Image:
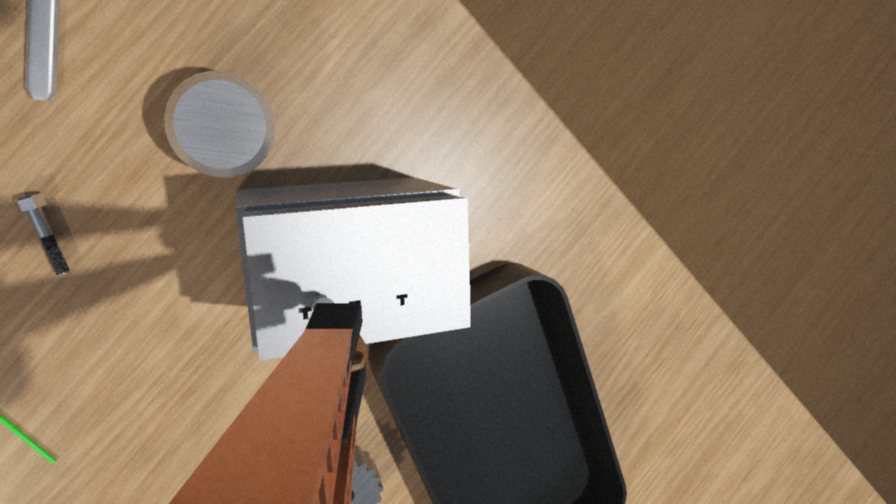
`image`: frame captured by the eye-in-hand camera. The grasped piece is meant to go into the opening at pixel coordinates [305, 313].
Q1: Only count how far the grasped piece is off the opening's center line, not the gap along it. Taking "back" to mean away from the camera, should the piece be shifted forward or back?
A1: back
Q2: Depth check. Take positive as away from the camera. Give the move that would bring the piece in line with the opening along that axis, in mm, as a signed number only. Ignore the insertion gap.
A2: +2.3
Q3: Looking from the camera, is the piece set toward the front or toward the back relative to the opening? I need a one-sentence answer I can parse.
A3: It is set toward the front.
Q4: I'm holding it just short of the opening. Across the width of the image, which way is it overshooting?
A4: To the right.
